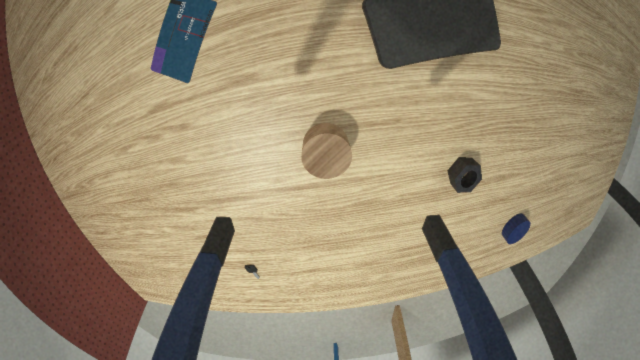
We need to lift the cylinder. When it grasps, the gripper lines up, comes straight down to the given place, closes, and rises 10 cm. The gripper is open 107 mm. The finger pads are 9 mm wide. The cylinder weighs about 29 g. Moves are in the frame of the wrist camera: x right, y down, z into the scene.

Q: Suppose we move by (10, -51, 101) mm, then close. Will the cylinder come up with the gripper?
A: Yes

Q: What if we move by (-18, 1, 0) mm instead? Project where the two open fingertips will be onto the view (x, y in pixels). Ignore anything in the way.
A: (205, 223) and (395, 224)

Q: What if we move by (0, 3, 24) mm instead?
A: (246, 221) and (408, 220)

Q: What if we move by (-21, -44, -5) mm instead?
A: (196, 145) and (393, 143)

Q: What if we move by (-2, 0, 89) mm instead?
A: (266, 206) and (380, 205)
